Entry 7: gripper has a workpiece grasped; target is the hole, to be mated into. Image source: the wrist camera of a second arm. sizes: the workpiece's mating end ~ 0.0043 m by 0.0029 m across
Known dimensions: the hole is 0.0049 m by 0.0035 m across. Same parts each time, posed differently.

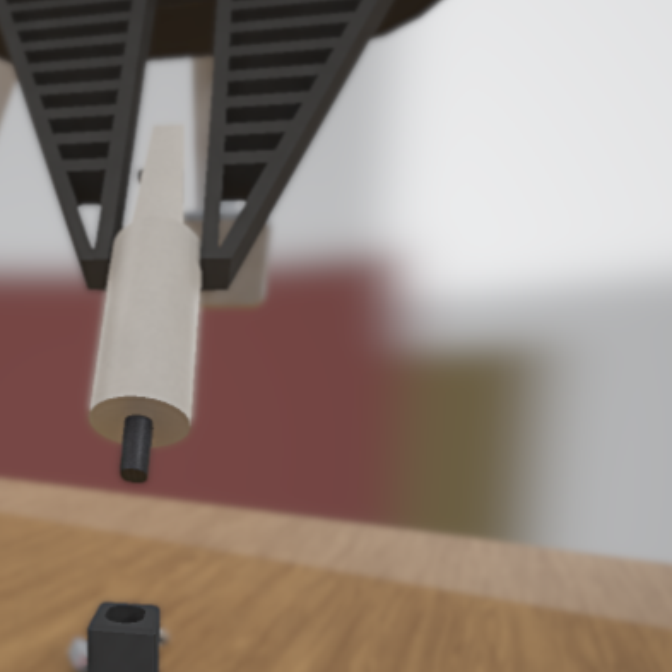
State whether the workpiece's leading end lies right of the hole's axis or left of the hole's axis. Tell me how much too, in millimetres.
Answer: 0.7 mm right

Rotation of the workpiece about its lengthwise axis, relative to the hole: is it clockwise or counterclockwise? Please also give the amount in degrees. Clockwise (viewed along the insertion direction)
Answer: 0°

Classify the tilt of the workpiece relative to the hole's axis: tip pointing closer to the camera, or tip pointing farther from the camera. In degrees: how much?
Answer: 26° closer

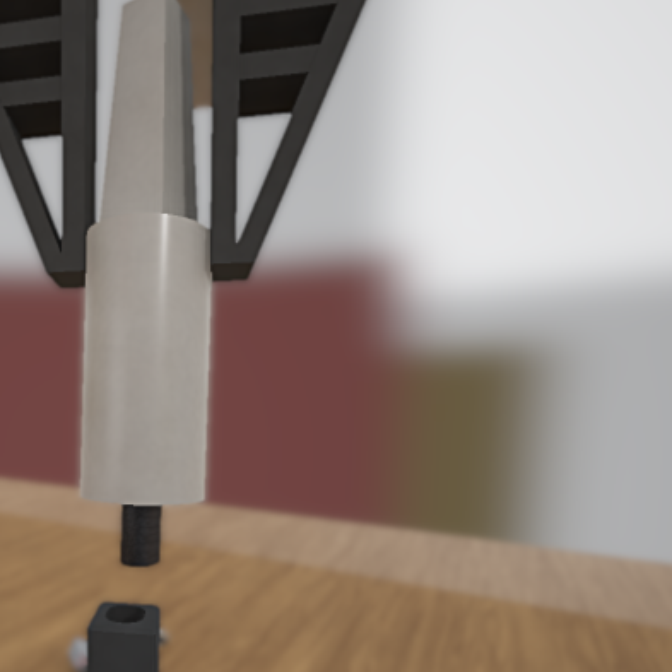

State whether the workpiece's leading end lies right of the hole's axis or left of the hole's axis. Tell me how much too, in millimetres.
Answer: 1.3 mm right

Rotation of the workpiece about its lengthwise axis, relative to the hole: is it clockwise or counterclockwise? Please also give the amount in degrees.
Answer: 24° clockwise

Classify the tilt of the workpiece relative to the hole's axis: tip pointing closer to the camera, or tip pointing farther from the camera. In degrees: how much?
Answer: 1° closer

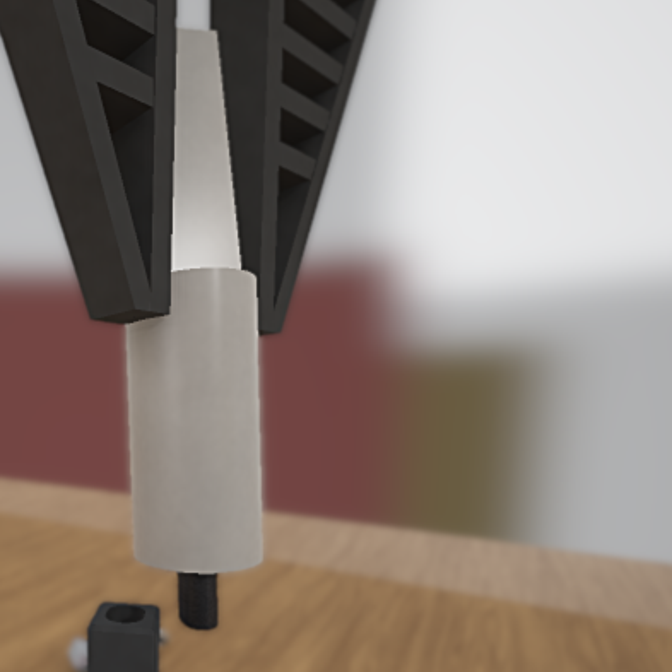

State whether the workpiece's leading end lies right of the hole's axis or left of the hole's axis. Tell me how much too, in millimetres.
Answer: 6.4 mm right

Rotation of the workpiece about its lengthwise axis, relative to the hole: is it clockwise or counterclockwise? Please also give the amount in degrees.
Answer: 22° counterclockwise

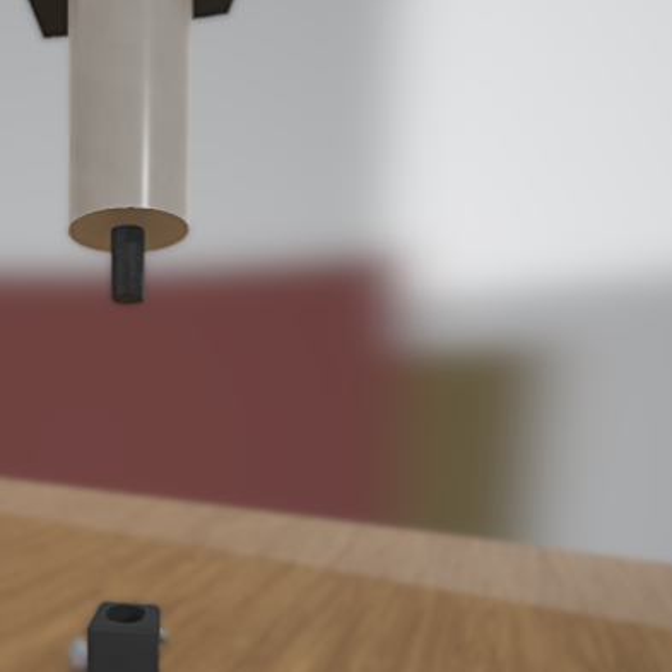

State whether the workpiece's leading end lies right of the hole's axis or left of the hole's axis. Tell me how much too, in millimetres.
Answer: 0.0 mm

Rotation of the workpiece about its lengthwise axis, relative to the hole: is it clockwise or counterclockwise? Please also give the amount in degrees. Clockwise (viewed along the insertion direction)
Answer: 0°

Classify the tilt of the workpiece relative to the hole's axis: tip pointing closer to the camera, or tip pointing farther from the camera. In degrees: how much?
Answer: 0°

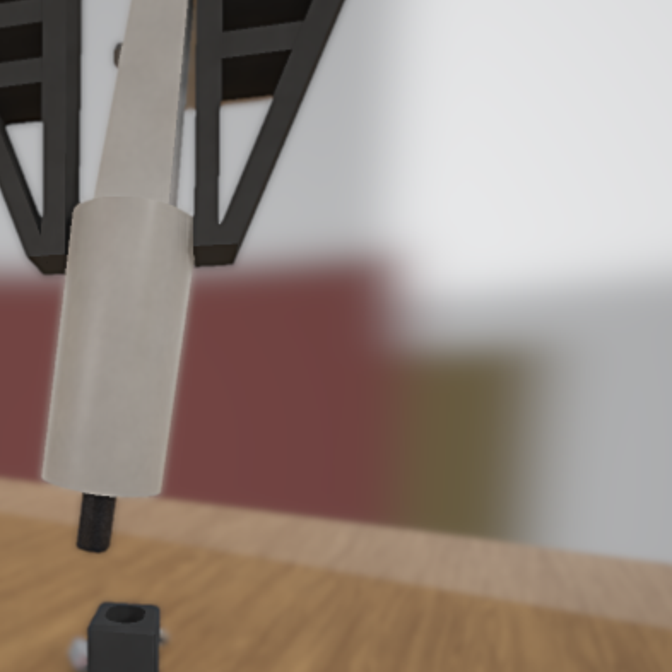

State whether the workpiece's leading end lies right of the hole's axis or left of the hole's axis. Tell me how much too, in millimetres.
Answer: 2.9 mm left

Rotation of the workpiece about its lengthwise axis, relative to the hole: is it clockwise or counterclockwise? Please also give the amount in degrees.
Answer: 2° clockwise

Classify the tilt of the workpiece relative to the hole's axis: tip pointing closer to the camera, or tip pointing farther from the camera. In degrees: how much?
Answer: 3° farther

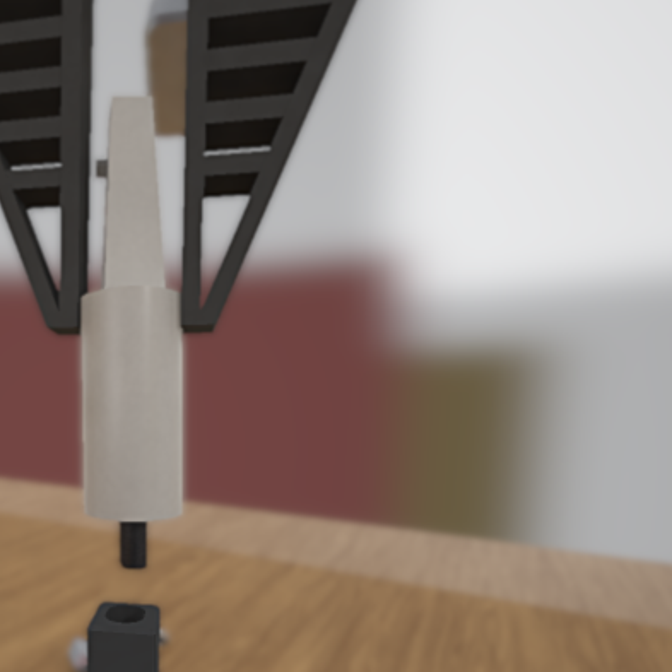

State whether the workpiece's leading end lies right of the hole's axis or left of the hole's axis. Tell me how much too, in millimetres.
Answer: 0.8 mm right

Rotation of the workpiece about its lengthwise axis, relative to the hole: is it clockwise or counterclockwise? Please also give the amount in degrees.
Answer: 13° counterclockwise

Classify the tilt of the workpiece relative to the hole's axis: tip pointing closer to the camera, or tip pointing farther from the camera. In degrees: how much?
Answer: 1° farther

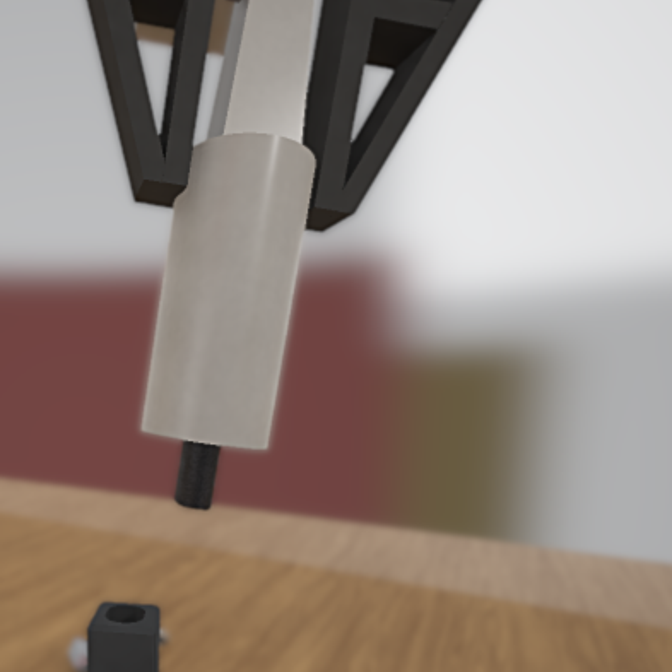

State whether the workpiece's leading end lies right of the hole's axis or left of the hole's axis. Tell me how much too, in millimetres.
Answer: 5.7 mm right

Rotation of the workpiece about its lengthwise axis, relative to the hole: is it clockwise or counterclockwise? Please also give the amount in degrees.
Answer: 15° counterclockwise

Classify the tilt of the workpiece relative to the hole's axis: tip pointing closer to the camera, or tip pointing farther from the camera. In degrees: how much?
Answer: 2° farther

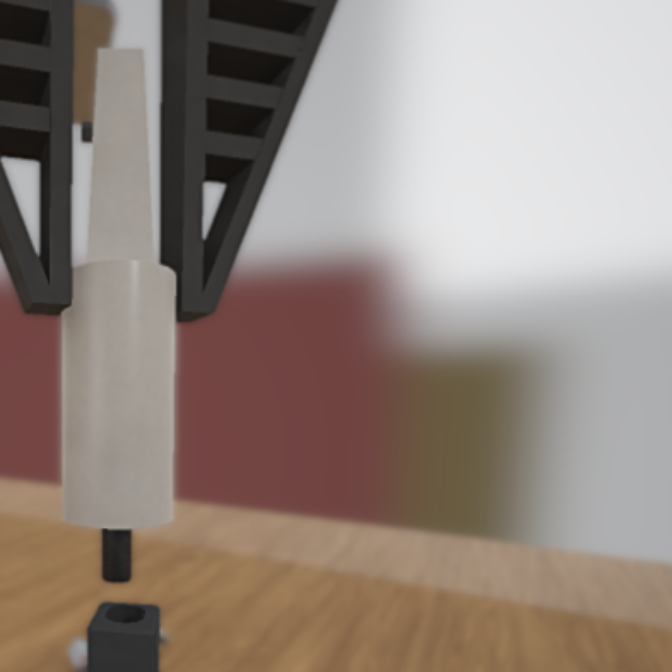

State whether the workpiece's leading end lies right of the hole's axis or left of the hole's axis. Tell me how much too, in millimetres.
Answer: 0.9 mm left

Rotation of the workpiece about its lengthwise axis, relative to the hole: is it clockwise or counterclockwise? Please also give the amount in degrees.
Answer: 10° counterclockwise

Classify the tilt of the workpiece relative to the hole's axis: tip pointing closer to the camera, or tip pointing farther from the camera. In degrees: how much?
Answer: 0°
